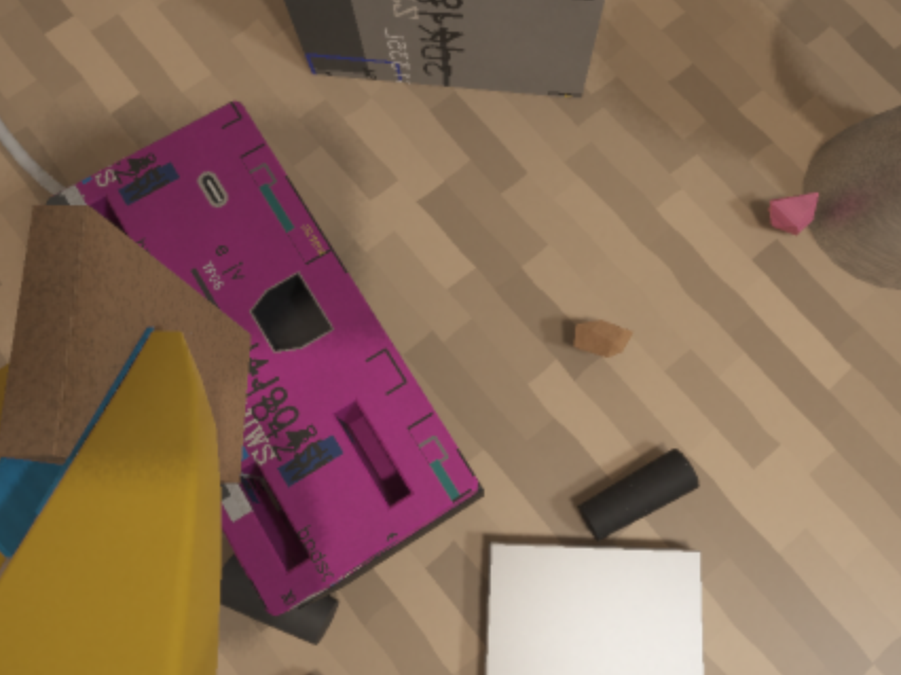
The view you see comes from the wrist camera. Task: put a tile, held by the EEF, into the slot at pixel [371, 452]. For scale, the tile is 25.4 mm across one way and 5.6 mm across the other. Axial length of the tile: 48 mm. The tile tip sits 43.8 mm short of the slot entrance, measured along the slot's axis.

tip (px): (229, 407)
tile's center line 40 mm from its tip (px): (92, 347)
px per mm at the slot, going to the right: 4.3
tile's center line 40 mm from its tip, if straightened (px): (92, 347)
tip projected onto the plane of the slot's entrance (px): (299, 438)
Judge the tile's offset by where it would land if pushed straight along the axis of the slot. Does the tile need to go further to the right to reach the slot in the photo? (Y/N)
Y
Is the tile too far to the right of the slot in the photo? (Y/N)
N
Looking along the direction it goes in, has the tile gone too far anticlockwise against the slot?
No
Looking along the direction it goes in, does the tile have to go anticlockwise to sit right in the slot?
Yes
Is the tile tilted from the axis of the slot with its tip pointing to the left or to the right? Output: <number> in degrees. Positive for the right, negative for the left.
0
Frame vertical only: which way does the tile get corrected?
Toward the bottom
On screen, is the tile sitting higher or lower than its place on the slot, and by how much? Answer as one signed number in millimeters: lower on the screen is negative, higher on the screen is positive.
+3.4 mm
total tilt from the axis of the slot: 0°
